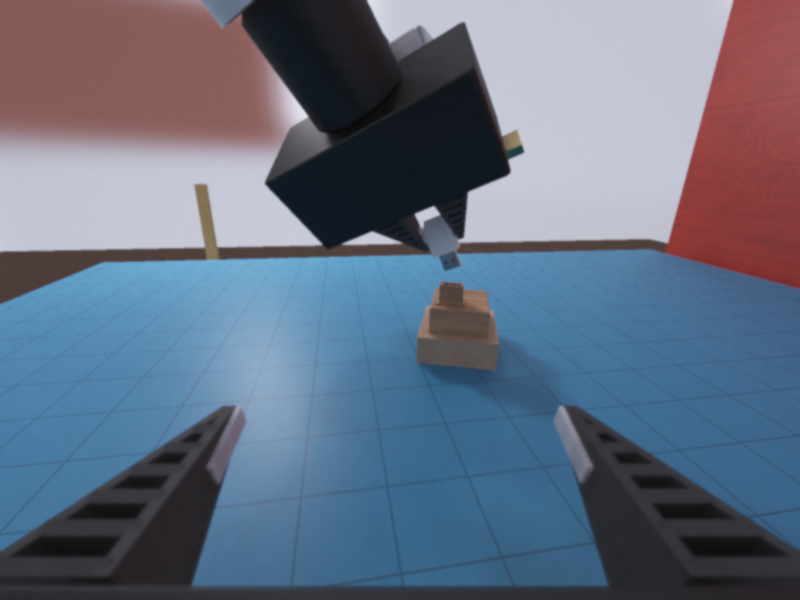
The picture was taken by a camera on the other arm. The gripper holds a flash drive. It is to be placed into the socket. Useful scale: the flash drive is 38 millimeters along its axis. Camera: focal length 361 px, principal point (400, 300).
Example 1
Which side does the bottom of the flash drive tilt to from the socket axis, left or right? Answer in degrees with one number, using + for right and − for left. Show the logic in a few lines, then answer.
Bottom at (453, 268)
30 mm back along its center line: (437, 227)
If it were straight, that would be at (455, 224)
The difference has a component of 18.3 px left
At about 1.5 px/mm, that's 18.3 / 1.5 = 12.2 mm
Its top leans asin(12.2 / 30) = 24° that way, so its bottom points right
Answer: 24
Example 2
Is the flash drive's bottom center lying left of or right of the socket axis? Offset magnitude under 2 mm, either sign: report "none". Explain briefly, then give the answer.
Bottom at (453, 268), socket at (451, 284)
Gap along the axis ≈ 11.2 mm
Pushed straight in, it lands at (452, 283)
Its miss has a component of 0.0 px right
Scale that way ≈ 1.44 px/mm
Offset = 0.0 / 1.44 = 0.0 mm
Answer: none
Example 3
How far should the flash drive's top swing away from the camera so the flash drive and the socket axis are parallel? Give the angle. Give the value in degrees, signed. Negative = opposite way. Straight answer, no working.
-2
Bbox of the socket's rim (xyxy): [442, 282, 461, 285]
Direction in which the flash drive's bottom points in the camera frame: [0.38, 0.89, 0.23]
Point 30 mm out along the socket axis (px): (454, 241)
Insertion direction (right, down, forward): [-0.01, 0.94, 0.34]
